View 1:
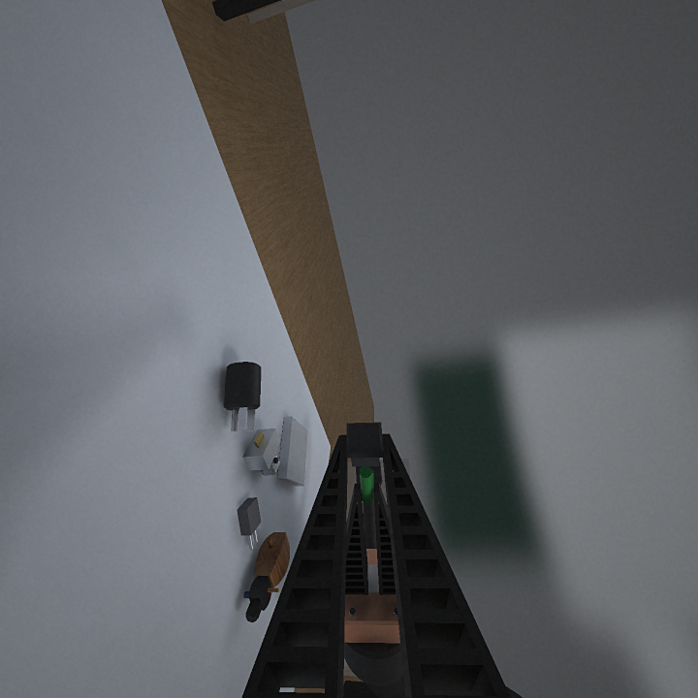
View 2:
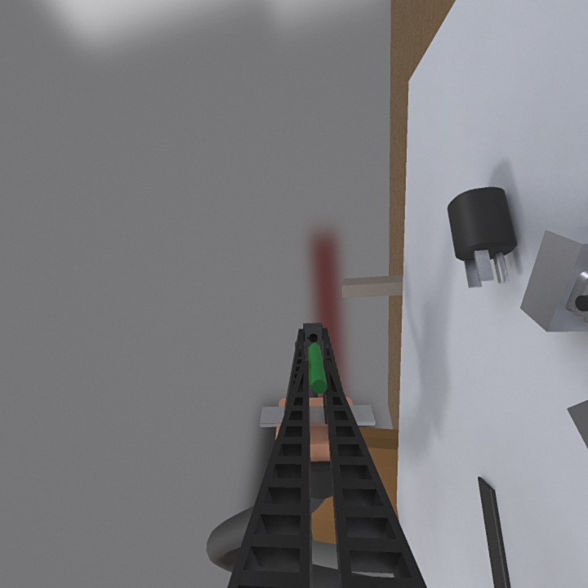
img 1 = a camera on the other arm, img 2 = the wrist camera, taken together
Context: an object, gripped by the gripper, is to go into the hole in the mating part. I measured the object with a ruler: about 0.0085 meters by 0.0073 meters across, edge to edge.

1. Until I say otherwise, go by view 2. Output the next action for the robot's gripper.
It's lined up and straight, so push it straight in.
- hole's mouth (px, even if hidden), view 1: (365, 455)
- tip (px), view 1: (365, 471)
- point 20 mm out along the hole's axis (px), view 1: (365, 468)
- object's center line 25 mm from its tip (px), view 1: (366, 484)
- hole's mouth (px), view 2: (313, 338)
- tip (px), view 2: (314, 348)
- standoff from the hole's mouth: 24.7 mm
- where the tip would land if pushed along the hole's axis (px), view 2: (313, 338)
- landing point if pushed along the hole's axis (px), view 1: (365, 455)
